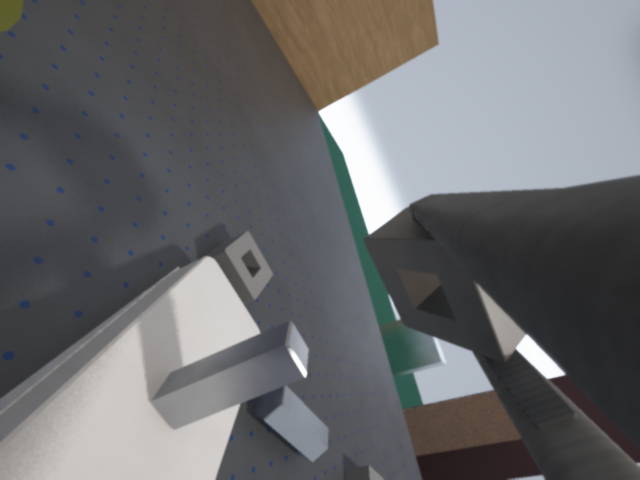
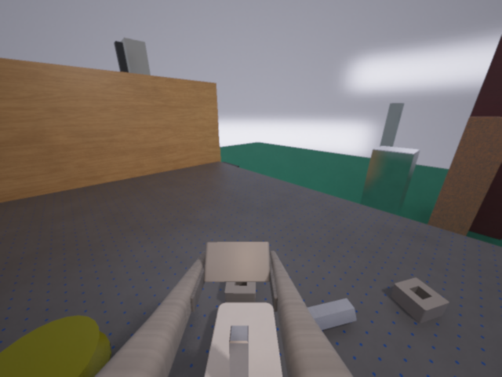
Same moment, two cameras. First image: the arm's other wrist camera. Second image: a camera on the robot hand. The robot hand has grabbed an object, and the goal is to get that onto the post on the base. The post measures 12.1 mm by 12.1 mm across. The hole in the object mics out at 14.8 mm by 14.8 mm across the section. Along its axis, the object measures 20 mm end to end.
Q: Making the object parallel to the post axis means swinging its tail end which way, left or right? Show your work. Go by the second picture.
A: Leading end at (238,279)
20 mm back along its center line: (239,245)
If it were straight, that would be at (238,249)
The difference has a component of 1.2 px right
At about 1.62 px/mm, that's 1.2 / 1.62 = 0.7 mm
Its tail end leans asin(0.7 / 20) = 2° that way, so its leading end points left
So: Left

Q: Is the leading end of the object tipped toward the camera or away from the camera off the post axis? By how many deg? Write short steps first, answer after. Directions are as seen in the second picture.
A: If it were straight, the object would be seen about 53° from end-on
It's seen about 85° from end-on
Its tail end leans 85 - 53 = 32° away from the camera, so its leading end points toward the camera
So: 32° toward

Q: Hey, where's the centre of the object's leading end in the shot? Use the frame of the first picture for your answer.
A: (424,293)

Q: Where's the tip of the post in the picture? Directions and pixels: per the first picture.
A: (299,346)

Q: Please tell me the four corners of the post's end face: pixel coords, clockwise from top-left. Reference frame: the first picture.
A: (292,322), (308,349), (306,372), (288,343)

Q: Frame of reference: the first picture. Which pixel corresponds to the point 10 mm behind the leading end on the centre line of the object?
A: (446,273)

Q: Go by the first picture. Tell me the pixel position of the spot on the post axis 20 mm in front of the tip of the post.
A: (361,320)

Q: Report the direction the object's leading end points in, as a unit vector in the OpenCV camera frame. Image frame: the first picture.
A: [-0.76, 0.52, -0.39]

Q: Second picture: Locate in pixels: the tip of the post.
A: (239,332)

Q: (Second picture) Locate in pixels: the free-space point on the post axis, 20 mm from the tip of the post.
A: (238,306)

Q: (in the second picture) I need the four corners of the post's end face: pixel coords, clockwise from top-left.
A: (231,325), (247,325), (247,340), (230,340)

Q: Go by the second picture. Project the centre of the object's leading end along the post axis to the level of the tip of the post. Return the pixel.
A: (239,331)

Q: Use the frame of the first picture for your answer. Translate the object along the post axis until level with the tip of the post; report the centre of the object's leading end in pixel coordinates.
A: (299,345)
